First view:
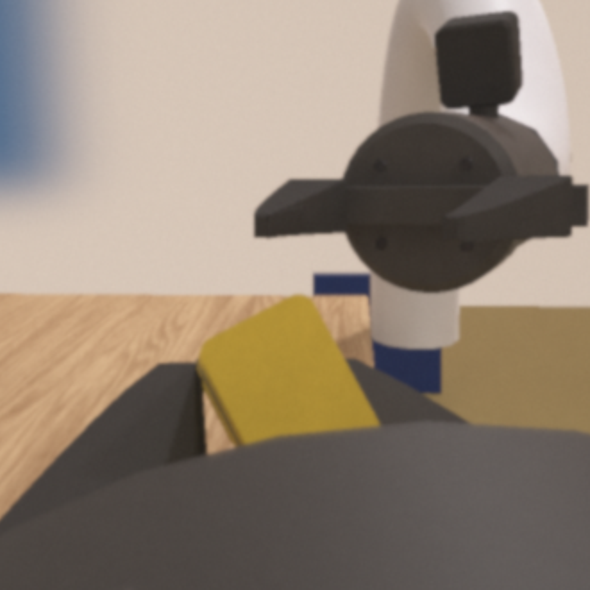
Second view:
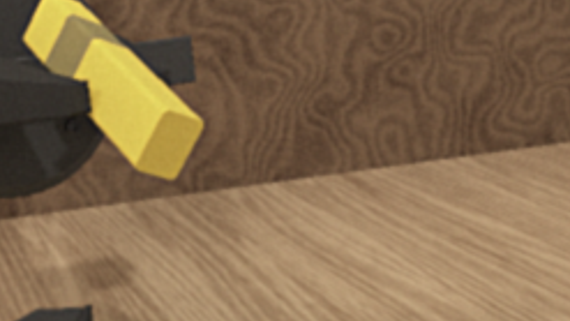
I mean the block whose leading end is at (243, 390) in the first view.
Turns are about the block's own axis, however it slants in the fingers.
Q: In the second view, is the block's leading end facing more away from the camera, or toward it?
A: Toward
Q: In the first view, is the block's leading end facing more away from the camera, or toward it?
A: Away
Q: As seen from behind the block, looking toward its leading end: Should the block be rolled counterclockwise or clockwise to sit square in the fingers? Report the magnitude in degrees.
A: Clockwise, 26.2°
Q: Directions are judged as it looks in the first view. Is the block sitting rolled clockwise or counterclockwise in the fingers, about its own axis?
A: Counterclockwise
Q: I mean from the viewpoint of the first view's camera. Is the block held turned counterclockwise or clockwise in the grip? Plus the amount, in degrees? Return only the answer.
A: Counterclockwise, 26.2°
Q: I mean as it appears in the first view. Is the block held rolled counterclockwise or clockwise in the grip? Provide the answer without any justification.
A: Counterclockwise
